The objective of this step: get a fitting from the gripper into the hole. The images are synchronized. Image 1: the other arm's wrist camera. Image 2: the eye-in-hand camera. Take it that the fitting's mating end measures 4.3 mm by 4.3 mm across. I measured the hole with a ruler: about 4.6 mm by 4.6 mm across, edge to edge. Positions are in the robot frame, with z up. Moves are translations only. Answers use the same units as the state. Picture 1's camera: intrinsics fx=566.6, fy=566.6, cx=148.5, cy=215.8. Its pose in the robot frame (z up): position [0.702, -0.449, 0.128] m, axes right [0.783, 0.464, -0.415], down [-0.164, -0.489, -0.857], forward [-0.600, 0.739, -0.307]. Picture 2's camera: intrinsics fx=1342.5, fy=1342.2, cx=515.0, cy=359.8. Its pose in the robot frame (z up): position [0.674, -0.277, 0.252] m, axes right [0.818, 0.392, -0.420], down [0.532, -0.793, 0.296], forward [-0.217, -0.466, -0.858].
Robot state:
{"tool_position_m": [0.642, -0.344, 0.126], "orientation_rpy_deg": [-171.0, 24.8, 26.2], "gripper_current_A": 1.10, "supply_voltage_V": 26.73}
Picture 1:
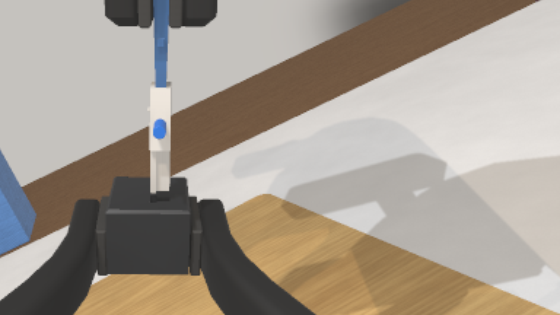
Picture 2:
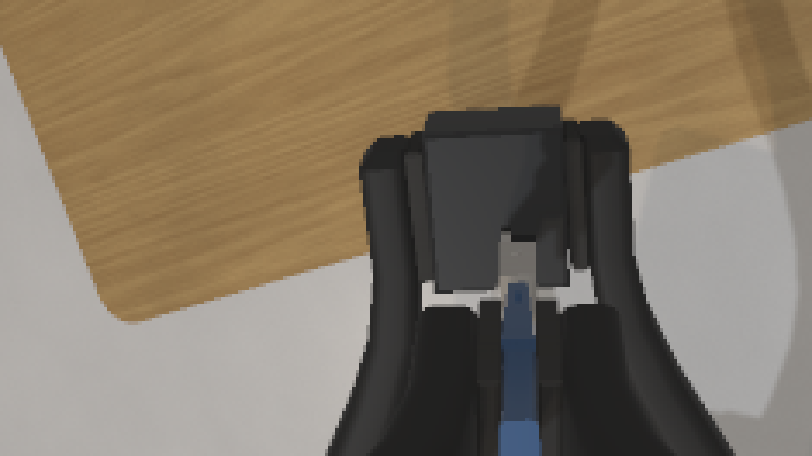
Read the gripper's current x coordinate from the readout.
0.642

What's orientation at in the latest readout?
[-171.0, 24.8, 26.2]

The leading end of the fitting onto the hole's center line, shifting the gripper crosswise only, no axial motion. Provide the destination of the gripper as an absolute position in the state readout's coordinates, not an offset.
[0.642, -0.344, 0.126]
